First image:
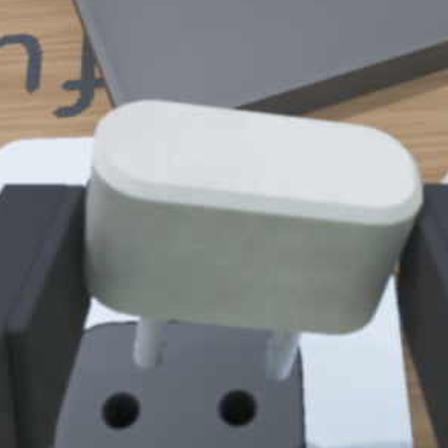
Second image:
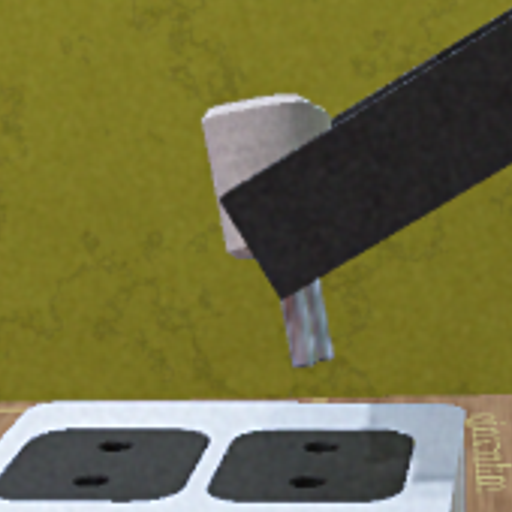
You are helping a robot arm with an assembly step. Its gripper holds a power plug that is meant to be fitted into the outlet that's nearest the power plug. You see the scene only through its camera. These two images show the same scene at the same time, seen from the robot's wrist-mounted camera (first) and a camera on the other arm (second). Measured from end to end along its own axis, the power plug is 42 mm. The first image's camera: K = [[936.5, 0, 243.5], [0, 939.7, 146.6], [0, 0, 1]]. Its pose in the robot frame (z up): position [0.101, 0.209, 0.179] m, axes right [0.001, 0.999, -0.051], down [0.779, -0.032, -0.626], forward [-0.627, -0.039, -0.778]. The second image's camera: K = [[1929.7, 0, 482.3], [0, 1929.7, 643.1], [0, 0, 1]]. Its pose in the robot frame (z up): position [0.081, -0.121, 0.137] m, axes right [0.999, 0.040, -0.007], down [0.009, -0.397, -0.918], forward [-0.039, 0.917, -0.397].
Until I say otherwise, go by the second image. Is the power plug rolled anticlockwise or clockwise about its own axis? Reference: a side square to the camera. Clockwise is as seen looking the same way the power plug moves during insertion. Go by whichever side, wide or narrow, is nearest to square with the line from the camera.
clockwise
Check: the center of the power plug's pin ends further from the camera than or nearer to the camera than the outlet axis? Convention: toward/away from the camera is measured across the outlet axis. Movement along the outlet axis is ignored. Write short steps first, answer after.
The second image: bottom at (314, 363), outlet at (314, 463)
The first image: bottom at (211, 364), outlet at (179, 409)
Let g be the gap along the axis, d the offset away from the second image's camera, and s the offset to the right in the second image
s ≈ 0.8 mm
In the second image it looks 17.0 mm out along the axis: 0.95 g + 0.31 d = 17.0
In the first image it looks 6.3 mm across the axis (right is positive): 0.99 d - 0.15 s = 6.3
Solving: g = 15.8 mm, d = 6.5 mm
=> further
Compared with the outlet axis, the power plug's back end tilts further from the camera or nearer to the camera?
further
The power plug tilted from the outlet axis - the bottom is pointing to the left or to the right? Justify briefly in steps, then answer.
Bottom at (314, 363)
30 mm back along its center line: (281, 185)
If it were straight, that would be at (306, 184)
The difference has a component of 25.9 px to the left
At about 6.06 px/mm, that's 25.9 / 6.06 = 4.3 mm
Its back end leans asin(4.3 / 30) = 8° that way, so its bottom points to the right
=> right
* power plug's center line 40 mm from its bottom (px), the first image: (258, 167)
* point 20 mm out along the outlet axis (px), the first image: (164, 353)
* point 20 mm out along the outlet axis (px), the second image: (309, 349)
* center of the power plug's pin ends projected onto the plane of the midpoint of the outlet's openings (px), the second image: (318, 452)
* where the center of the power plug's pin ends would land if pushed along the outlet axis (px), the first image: (219, 408)
